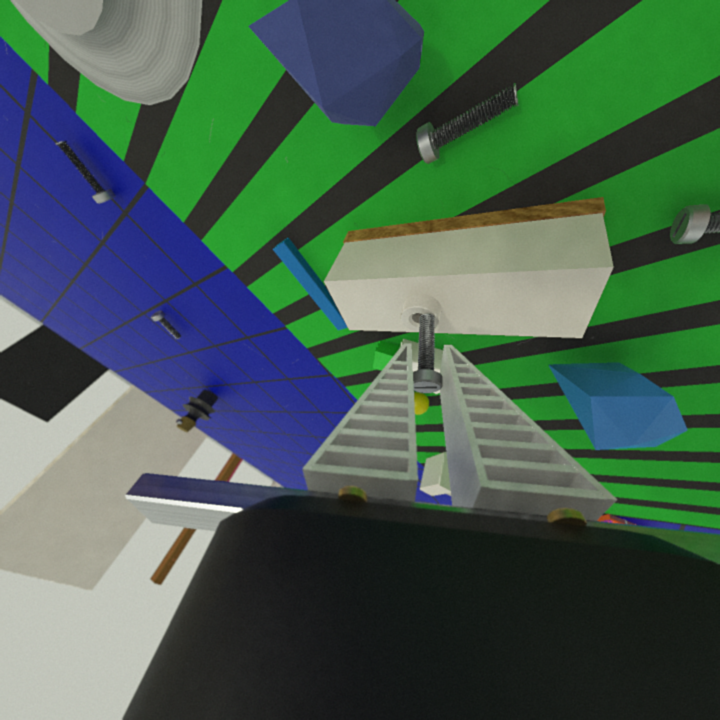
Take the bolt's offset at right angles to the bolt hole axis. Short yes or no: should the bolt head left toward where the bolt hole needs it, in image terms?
Yes
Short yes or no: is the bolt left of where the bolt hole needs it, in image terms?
No
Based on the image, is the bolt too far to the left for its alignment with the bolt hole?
No
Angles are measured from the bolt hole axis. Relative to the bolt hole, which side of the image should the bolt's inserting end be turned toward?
Right
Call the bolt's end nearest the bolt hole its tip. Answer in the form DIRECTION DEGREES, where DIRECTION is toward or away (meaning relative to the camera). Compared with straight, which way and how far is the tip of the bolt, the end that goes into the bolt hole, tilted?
toward 4
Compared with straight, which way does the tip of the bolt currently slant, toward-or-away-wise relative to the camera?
Toward the camera
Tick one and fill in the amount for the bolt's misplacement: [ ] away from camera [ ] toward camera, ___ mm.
Toward camera, 3.6 mm
